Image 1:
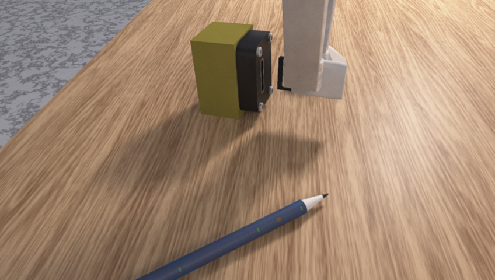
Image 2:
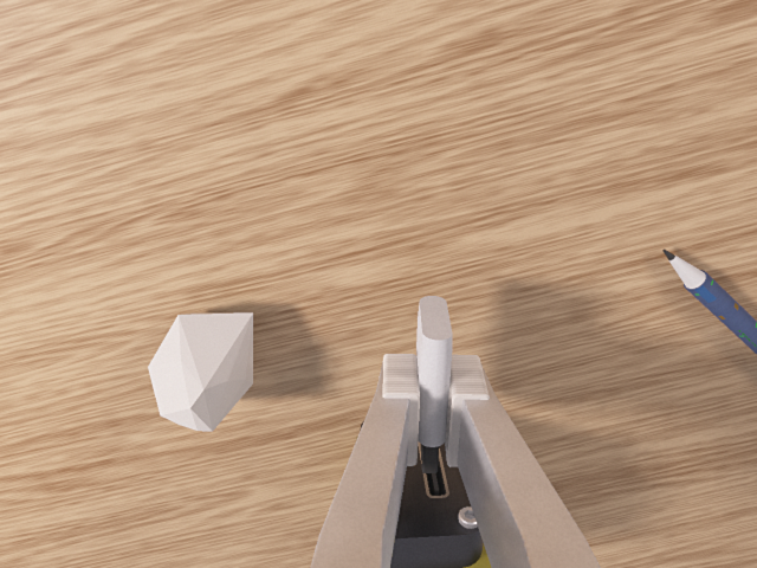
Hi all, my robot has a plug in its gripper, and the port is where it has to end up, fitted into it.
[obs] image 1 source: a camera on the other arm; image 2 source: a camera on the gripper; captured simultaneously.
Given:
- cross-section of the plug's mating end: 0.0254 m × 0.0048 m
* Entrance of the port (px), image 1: (262, 76)
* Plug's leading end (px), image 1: (278, 72)
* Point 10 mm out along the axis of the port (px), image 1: (274, 77)
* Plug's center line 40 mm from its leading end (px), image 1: (332, 80)
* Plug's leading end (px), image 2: (427, 445)
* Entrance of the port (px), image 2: (432, 466)
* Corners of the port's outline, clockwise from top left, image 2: (419, 439), (434, 439), (446, 495), (429, 496)
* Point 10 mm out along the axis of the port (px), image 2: (433, 443)
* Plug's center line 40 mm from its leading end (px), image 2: (433, 342)
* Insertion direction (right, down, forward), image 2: [0.01, 0.89, 0.46]
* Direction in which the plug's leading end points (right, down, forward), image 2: [-0.01, 0.90, 0.44]
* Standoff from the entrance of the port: 12.1 mm
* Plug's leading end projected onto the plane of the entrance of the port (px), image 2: (426, 472)
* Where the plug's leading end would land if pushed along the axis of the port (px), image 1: (263, 71)
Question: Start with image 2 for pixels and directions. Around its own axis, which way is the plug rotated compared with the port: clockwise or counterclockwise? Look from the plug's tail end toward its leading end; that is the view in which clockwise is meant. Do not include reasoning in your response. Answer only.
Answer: Clockwise
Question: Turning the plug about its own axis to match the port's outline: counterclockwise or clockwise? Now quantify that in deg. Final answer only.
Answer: Counterclockwise, 5°
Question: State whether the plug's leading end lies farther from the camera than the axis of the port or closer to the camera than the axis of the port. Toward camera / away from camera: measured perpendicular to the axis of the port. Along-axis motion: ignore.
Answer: Closer
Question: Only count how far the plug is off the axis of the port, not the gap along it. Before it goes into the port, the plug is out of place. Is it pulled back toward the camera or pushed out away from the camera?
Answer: Pulled back
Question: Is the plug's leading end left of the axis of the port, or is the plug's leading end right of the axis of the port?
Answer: Left
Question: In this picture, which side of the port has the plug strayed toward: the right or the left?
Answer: It has strayed toward the left.
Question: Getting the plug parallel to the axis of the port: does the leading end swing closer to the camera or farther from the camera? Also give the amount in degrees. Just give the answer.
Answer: Farther, 1°
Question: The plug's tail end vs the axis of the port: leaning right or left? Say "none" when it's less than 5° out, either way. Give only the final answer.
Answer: none
